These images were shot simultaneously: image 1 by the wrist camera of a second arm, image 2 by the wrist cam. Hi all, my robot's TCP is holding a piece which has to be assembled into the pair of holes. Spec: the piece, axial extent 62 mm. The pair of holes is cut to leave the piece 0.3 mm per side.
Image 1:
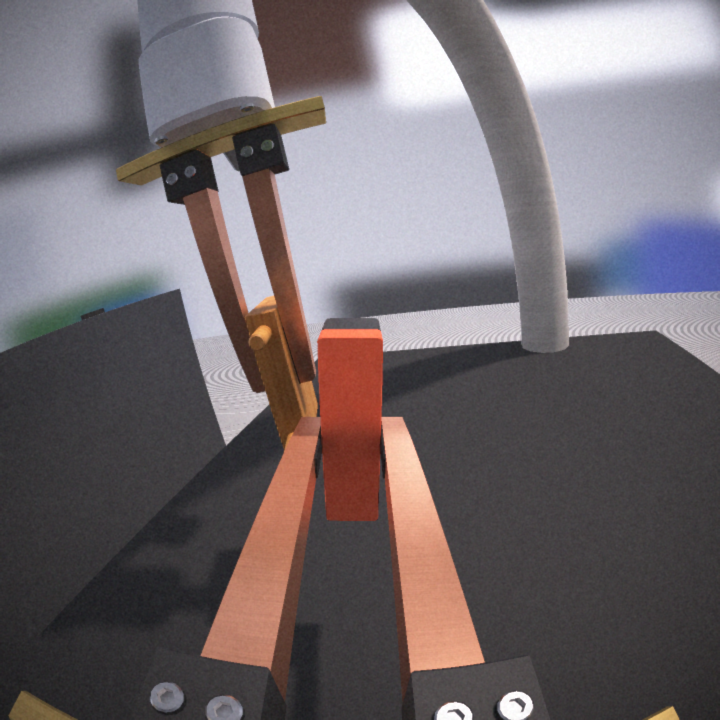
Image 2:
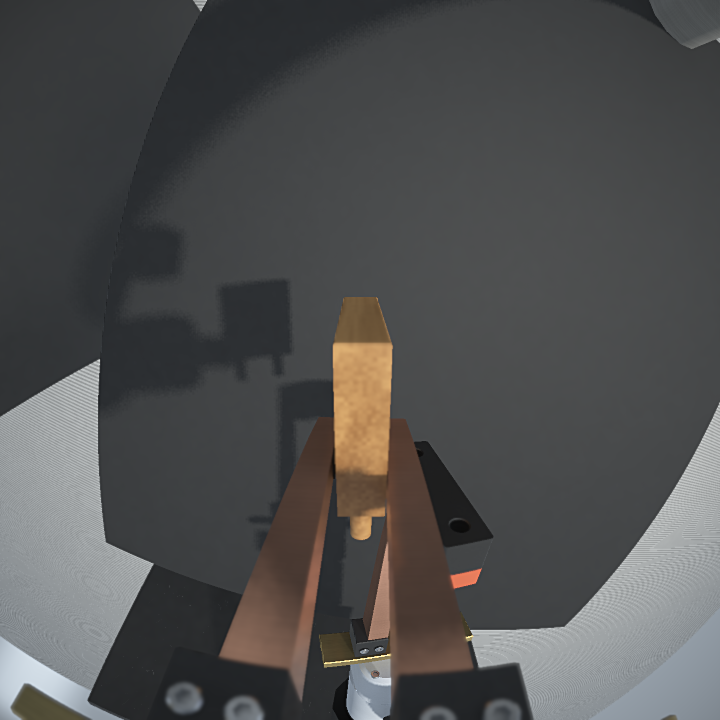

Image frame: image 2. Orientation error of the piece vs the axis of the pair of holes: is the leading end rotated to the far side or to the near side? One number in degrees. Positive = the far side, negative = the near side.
+1
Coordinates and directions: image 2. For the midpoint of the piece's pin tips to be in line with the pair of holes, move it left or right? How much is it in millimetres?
right, 27.2 mm
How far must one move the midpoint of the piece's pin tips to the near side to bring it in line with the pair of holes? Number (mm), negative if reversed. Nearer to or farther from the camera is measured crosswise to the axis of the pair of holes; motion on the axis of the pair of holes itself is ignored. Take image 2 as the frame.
-10.8
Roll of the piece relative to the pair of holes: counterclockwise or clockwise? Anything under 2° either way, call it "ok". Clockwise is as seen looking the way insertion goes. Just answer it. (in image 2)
clockwise
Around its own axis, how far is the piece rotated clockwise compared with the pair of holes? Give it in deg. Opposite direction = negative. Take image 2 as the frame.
+11
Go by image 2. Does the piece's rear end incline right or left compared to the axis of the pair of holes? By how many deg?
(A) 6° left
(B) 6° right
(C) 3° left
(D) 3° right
C
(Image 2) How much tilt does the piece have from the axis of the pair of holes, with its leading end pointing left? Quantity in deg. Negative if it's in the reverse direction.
-3
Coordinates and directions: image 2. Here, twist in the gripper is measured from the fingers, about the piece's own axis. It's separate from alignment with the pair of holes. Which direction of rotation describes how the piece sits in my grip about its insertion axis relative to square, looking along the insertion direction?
Counterclockwise
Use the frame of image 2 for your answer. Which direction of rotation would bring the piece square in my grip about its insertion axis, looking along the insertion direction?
Clockwise
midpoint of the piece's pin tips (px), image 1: (274, 403)
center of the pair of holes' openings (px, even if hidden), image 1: (352, 407)
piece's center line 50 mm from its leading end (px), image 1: (289, 360)
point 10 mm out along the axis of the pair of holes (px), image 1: (353, 396)
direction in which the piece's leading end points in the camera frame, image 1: [0.06, 0.32, -0.95]
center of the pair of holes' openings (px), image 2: (434, 484)
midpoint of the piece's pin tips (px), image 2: (360, 487)
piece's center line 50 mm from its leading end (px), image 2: (361, 353)
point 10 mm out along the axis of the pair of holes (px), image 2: (439, 462)
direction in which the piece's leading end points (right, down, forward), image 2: [0.00, 0.95, 0.32]
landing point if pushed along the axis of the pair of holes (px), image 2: (359, 492)
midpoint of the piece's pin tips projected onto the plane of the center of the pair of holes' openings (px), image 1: (272, 406)
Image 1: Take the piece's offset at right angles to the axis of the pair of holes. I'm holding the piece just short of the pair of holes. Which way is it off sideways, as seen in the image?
Left.
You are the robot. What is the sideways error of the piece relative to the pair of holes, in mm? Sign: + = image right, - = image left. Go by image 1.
-28.2 mm
